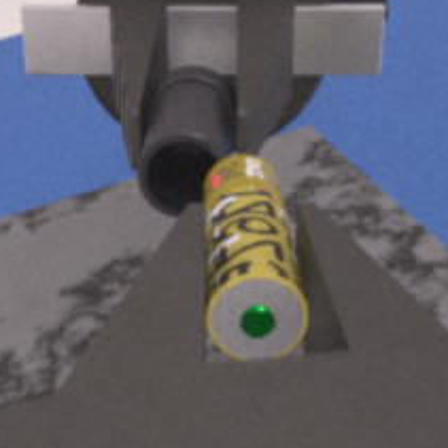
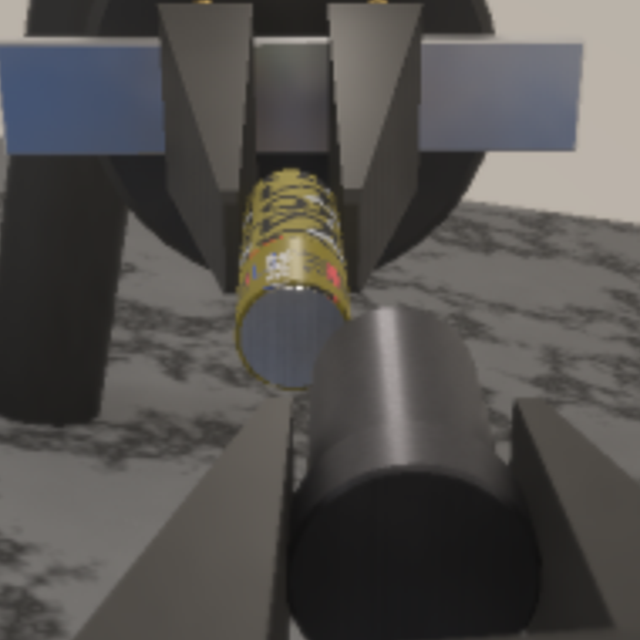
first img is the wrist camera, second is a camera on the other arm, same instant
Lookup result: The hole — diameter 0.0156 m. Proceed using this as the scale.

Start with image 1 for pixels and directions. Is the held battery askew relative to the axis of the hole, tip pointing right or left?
left

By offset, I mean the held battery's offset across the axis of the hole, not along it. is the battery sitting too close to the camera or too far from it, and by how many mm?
too close to the camera, 2.6 mm

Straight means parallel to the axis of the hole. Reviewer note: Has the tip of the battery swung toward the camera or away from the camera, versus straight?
The tip has swung 1.9° away from the camera.

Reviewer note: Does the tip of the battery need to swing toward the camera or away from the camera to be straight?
The tip needs to swing 1.9° toward the camera.
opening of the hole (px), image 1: (183, 177)
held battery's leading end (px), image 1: (242, 189)
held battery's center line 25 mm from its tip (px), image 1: (248, 244)
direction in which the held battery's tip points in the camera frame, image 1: [-0.01, -0.40, 0.92]
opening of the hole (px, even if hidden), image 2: (394, 386)
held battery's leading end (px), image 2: (294, 337)
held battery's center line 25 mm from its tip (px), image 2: (292, 270)
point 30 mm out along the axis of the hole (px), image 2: (385, 302)
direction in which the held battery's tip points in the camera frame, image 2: [0.04, 0.45, -0.89]
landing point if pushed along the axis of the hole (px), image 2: (291, 370)
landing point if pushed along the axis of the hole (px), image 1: (241, 168)

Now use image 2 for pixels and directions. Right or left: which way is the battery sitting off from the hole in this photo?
left

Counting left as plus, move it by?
-11.6 mm

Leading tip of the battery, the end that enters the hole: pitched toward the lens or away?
Away

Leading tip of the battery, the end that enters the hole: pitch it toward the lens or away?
Toward the lens
